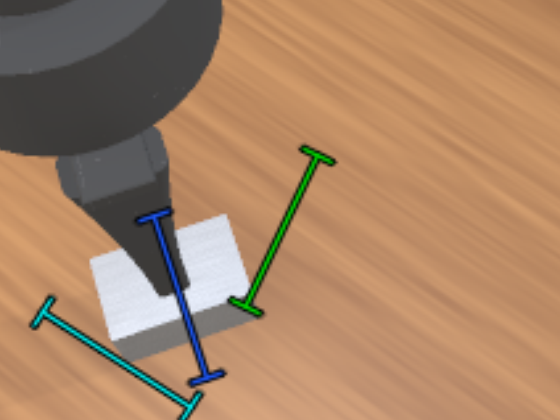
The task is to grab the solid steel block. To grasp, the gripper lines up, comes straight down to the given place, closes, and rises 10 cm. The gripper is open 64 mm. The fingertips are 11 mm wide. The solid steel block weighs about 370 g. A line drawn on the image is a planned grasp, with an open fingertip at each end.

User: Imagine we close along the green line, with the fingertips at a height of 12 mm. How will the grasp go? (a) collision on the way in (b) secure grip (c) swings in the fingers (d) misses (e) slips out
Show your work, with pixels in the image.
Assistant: Open fingertips: [245, 306] and [317, 155]
Way in: a finger hits the solid steel block at [226, 285].
Answer: a
